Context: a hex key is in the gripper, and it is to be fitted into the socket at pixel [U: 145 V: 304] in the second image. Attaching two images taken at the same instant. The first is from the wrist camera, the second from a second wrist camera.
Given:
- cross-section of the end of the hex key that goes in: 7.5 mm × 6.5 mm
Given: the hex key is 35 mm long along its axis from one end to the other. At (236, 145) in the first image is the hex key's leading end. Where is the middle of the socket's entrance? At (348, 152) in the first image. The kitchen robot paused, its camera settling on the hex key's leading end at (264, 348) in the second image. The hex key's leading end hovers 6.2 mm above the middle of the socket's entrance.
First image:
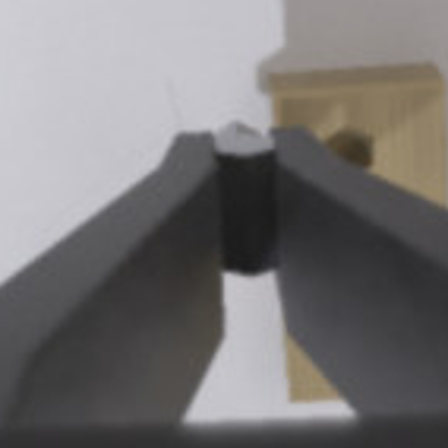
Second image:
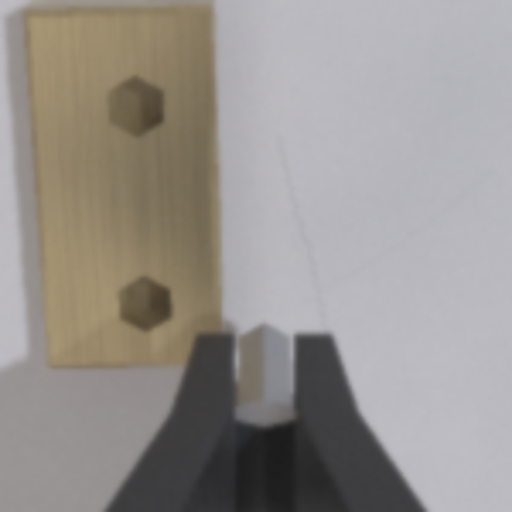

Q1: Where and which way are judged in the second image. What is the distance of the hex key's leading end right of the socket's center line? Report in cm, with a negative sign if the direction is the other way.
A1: 1.63
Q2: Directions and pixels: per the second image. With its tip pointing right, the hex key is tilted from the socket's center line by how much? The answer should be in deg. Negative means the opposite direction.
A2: 0.1
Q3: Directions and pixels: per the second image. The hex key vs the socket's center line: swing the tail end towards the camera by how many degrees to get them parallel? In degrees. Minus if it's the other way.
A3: -0.5
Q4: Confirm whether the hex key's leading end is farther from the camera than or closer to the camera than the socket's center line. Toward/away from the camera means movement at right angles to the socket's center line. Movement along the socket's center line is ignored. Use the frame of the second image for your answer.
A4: farther
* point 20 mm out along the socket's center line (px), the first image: (368, 204)
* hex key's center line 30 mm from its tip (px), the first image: (248, 230)
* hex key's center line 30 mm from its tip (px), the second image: (264, 440)
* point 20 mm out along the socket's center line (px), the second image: (132, 357)
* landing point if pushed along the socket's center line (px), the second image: (264, 332)
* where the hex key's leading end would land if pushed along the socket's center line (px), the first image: (234, 131)
